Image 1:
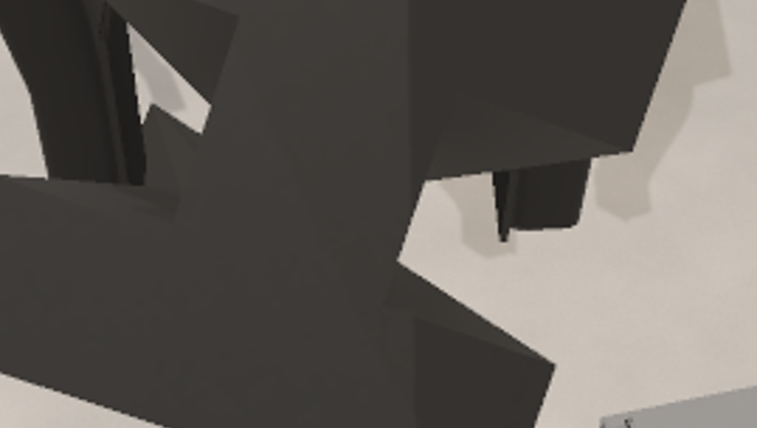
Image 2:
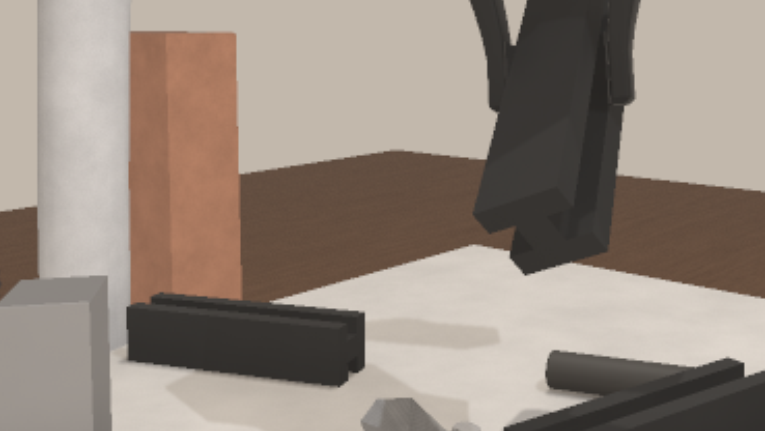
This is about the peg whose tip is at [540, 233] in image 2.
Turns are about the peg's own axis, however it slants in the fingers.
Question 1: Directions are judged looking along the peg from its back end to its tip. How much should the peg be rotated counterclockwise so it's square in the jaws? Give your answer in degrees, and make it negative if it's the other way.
19
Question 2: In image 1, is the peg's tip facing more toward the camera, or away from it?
Away
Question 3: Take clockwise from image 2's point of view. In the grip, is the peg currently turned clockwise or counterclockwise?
Counterclockwise
